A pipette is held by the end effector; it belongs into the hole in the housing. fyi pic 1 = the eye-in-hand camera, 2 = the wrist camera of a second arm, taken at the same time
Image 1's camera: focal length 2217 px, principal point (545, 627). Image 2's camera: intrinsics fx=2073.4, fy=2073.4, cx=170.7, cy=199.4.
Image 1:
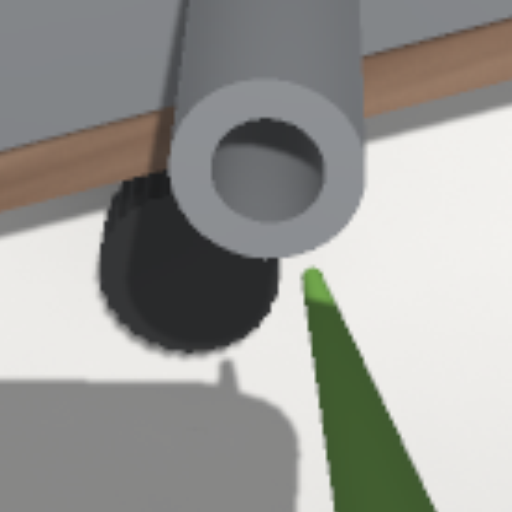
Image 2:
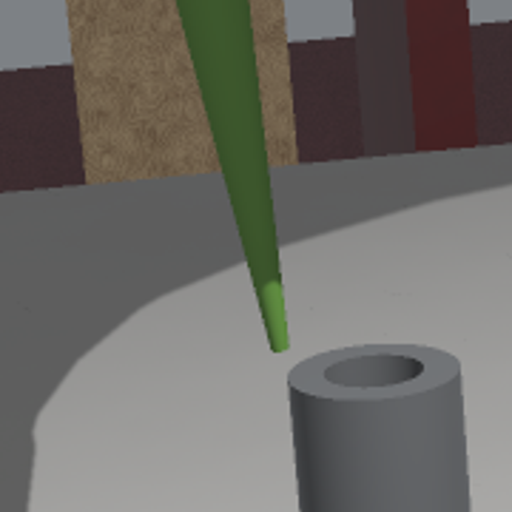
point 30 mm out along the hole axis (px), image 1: (260, 348)
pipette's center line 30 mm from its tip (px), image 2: (223, 56)
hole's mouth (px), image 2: (373, 370)
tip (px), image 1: (311, 277)
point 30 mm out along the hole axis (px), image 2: (348, 60)
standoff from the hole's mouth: 2 mm
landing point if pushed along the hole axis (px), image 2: (281, 363)

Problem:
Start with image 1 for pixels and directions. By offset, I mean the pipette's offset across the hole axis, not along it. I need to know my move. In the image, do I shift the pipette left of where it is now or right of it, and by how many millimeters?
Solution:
Left of it, 4 mm

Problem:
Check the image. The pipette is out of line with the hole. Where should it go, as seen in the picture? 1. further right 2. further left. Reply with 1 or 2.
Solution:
2

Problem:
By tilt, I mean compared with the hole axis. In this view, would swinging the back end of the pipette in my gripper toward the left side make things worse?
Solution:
No
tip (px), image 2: (280, 348)

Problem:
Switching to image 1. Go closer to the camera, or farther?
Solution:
Closer.

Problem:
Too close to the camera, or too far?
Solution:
Too far.
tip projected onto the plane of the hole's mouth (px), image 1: (311, 268)
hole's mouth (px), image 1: (268, 171)

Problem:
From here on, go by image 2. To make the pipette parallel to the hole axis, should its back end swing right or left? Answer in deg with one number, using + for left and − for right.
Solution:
-5

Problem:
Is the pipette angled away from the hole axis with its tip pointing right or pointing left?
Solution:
right
